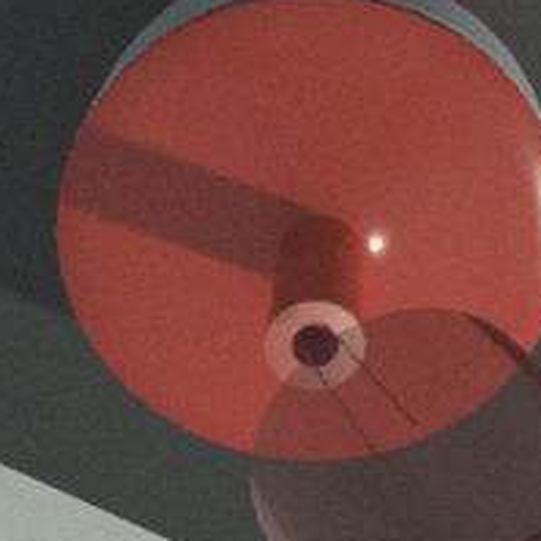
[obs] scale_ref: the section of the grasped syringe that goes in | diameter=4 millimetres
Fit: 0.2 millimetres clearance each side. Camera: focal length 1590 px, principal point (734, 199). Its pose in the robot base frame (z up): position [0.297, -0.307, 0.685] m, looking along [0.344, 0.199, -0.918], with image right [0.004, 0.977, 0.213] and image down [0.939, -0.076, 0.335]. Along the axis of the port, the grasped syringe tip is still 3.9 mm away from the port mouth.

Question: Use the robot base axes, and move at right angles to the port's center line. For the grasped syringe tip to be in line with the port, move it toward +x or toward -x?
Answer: +x
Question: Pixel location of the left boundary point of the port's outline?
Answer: (290, 345)
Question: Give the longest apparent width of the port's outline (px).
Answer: 48 px
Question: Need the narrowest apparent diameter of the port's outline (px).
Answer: 42 px
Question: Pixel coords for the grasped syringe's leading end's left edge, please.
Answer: (296, 338)
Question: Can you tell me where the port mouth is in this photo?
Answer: (314, 346)
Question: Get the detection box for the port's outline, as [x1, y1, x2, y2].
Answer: [290, 325, 338, 367]
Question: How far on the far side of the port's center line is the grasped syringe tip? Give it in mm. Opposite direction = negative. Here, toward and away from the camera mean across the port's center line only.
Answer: -2.6
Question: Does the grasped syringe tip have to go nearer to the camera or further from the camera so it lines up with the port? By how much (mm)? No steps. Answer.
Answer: further, 2.6 mm
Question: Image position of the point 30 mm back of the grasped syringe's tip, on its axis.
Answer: (429, 481)
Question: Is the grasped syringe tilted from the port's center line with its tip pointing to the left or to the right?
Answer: left
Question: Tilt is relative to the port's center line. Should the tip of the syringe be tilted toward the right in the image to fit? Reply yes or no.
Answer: yes
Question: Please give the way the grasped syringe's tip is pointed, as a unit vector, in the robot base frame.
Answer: [0.01, -0.31, -0.95]
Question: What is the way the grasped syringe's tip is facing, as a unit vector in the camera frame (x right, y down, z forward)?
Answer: [-0.50, -0.29, 0.82]
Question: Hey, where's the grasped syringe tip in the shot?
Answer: (314, 337)
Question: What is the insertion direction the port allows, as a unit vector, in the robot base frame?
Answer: [0.00, 0.00, -1.00]
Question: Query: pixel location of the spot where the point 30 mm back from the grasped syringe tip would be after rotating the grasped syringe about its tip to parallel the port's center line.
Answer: (302, 508)
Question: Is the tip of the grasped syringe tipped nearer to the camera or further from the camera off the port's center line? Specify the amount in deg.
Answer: further, 3°
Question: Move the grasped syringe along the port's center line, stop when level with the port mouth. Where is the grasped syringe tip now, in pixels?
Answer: (315, 320)
